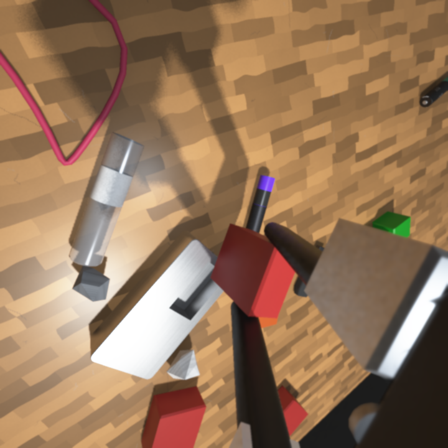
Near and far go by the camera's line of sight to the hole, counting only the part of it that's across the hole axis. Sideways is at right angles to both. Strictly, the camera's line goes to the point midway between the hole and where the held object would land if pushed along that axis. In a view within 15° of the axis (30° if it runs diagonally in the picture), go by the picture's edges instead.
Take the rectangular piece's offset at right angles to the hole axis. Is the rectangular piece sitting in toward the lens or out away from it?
in
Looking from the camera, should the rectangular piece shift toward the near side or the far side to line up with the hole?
Far side
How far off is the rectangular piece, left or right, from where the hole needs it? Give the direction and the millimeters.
31.6 mm right
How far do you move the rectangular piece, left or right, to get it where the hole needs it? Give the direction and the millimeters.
31.6 mm left
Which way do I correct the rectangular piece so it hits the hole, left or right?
left
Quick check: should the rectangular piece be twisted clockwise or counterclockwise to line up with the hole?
clockwise
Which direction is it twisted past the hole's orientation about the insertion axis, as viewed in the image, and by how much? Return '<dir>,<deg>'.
counterclockwise,24
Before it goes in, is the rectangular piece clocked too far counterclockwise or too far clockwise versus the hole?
counterclockwise
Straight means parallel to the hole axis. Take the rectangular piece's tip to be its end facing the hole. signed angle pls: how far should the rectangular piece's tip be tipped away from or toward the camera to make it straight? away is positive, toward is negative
-2°
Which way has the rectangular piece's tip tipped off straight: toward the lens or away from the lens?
Away from the lens, by 2°.
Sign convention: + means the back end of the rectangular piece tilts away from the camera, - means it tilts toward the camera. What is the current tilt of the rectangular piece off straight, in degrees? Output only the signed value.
-2
